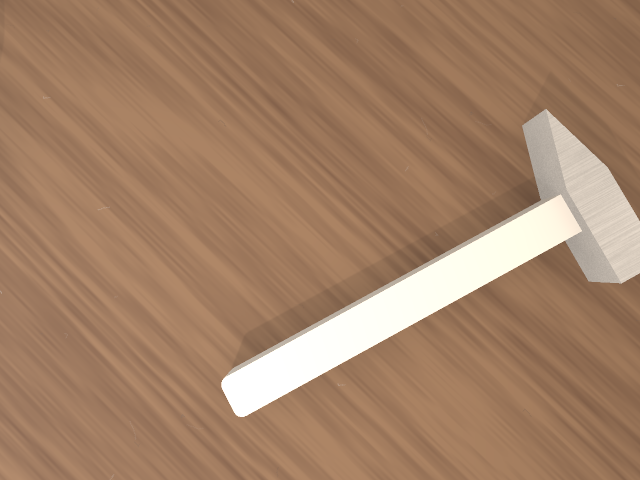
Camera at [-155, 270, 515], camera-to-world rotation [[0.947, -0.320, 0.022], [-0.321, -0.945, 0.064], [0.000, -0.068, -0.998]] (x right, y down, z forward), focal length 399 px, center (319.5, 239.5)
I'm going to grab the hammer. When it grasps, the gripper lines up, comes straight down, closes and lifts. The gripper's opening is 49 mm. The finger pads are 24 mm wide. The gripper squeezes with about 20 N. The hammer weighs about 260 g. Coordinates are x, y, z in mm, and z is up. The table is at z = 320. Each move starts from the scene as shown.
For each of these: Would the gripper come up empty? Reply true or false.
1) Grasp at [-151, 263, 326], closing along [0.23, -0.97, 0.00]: true
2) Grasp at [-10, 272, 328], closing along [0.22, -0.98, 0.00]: true
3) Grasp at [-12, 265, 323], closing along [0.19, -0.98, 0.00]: true
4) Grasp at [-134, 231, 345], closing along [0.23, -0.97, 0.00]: true
